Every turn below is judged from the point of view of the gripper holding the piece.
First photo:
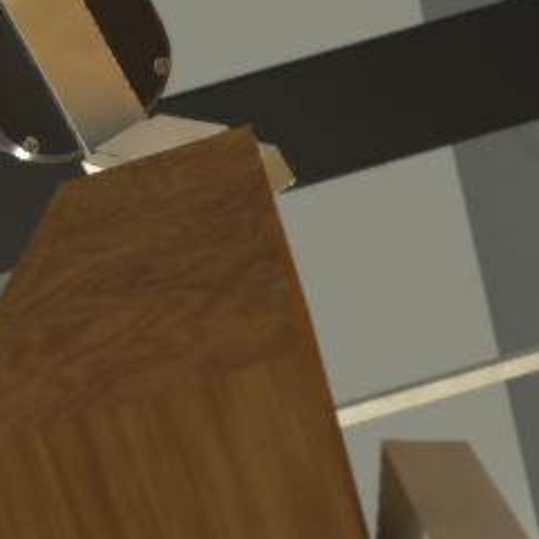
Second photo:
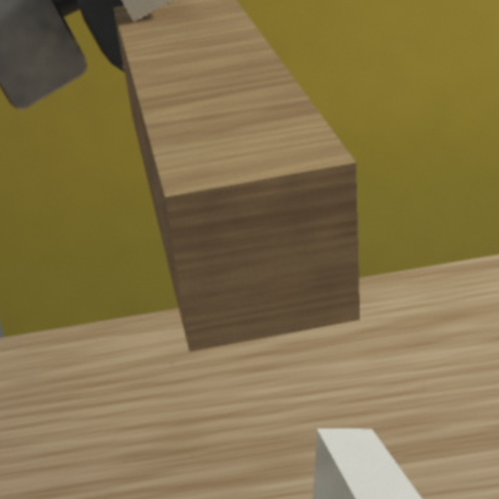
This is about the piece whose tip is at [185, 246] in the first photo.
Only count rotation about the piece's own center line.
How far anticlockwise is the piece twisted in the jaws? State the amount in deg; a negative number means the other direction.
19
